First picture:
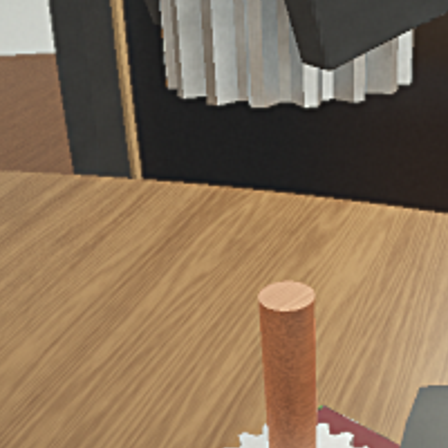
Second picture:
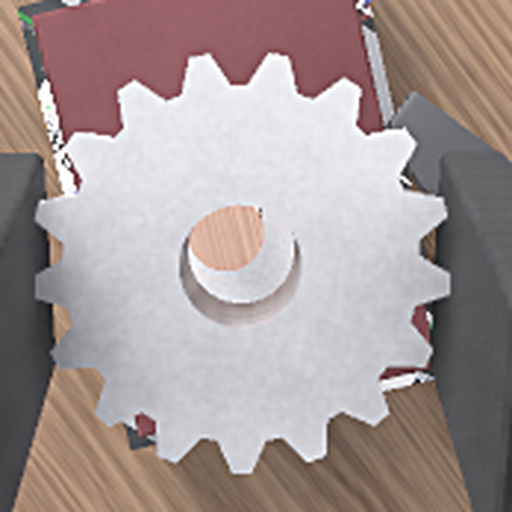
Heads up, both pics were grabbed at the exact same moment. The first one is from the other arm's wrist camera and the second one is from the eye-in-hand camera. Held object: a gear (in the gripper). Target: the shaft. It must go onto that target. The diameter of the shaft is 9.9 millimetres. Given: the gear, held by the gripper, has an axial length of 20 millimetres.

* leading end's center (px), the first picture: (289, 73)
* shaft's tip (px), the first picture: (286, 295)
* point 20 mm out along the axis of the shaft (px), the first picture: (282, 190)
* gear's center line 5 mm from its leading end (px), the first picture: (288, 41)
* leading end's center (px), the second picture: (241, 250)
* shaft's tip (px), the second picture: (225, 233)
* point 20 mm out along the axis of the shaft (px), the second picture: (223, 243)
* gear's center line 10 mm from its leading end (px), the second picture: (240, 258)
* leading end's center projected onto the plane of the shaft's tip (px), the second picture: (241, 227)
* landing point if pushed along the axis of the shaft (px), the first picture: (296, 299)

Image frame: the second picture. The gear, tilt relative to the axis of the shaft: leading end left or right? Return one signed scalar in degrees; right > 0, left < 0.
0.2

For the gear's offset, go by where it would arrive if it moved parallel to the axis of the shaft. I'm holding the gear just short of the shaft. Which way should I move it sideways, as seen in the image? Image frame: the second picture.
Left.

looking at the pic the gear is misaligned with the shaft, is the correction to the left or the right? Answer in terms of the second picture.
to the left

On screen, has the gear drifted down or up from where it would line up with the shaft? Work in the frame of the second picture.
Up

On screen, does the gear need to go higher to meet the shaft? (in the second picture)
No
